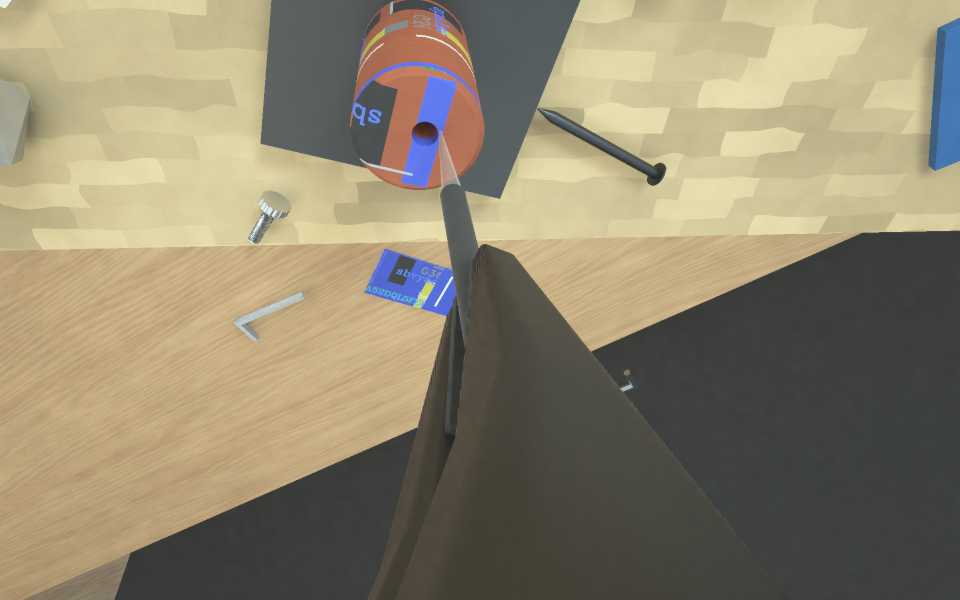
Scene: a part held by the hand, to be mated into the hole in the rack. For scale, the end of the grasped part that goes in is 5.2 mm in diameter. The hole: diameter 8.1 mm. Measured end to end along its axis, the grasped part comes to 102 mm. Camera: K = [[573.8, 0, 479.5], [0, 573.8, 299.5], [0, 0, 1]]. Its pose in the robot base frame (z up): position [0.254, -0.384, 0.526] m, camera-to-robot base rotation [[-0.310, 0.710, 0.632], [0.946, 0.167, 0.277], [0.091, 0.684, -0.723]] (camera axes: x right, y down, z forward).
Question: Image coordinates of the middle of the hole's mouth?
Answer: (425, 134)

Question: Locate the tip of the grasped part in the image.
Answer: (439, 132)

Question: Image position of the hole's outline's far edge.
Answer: (426, 146)

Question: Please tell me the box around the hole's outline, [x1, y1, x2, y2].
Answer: [411, 121, 438, 146]

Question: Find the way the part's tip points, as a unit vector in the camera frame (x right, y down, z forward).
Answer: [-0.13, -0.59, 0.80]

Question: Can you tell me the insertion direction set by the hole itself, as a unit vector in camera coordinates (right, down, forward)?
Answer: [-0.09, -0.68, 0.72]

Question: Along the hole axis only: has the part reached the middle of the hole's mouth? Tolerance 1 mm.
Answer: Yes

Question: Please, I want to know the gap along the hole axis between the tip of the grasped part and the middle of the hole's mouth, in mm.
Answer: 0 mm

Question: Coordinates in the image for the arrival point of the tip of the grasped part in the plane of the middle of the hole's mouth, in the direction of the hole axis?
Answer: (439, 131)

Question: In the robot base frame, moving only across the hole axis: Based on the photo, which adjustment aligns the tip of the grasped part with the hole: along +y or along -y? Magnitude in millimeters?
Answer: -y, 4 mm

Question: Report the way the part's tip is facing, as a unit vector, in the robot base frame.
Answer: [0.12, 0.00, -0.99]

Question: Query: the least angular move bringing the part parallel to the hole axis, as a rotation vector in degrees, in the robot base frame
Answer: [0, 7, 0]

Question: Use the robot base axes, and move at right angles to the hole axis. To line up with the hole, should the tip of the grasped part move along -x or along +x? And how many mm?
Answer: +x, 2 mm

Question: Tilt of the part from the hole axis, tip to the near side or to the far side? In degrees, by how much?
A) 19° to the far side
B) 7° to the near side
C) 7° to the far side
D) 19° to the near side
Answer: C

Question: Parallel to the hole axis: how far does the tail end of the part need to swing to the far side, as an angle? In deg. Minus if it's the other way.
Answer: +7

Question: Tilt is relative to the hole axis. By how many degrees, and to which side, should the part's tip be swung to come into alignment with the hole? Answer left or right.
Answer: 2 degrees, right

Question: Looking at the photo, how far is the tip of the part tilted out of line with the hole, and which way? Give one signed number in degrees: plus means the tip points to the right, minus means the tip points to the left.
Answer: -2°

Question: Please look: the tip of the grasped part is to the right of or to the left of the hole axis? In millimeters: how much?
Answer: Right, 5 mm

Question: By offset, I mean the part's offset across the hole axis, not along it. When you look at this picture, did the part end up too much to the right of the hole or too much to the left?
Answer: right

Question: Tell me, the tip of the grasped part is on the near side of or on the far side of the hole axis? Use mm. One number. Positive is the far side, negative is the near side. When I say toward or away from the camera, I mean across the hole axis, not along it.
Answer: -1

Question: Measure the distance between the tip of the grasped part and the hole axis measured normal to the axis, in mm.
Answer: 5 mm

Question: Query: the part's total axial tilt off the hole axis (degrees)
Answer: 7°
